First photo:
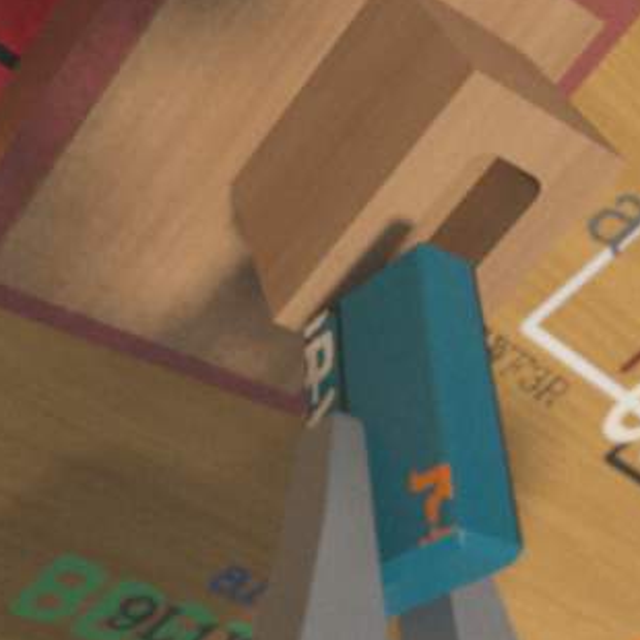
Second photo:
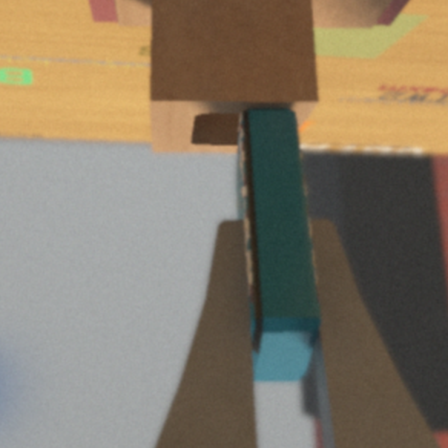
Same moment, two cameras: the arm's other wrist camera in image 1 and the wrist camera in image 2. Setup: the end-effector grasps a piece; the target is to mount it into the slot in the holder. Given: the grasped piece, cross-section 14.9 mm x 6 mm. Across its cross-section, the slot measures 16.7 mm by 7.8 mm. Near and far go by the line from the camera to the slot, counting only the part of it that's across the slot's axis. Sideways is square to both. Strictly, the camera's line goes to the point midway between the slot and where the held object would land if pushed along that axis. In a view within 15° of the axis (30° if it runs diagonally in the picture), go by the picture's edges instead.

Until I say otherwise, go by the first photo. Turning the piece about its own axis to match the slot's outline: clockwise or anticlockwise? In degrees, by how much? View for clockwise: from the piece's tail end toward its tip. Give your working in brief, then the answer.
Across its tip, its midline runs from (364, 282) to (405, 299)
Matched to the slot, that would run from (365, 281) to (405, 299)
So it's rolled about 2° anticlockwise
So: clockwise, 2°

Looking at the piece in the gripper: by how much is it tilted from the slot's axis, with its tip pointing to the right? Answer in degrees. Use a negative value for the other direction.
17

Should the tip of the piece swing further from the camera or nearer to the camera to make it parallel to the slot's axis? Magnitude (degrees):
further, 10°
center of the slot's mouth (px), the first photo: (450, 242)
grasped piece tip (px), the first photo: (385, 290)
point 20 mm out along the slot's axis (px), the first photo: (560, 425)
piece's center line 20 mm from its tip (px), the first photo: (411, 547)
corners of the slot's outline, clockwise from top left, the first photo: (481, 145), (549, 184), (423, 330), (354, 299)
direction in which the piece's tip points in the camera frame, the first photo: [-0.01, -0.72, 0.70]
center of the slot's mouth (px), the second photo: (225, 130)
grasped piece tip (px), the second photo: (263, 141)
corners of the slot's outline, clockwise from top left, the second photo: (195, 112), (266, 113), (250, 145), (189, 145)
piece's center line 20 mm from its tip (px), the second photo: (278, 327)
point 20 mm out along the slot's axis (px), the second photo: (228, 314)
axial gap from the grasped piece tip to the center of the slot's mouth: 2.4 mm
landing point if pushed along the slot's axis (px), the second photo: (262, 120)
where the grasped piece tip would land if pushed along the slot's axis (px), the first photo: (376, 272)

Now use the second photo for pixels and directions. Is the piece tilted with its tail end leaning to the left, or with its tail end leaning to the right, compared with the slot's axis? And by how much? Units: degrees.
right, 2°

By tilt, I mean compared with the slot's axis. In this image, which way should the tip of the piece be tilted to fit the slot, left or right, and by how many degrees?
Right, 2 degrees

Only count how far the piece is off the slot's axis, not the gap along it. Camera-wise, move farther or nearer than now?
Farther

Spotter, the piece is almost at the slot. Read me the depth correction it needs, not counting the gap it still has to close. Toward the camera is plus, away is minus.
-4.8 mm
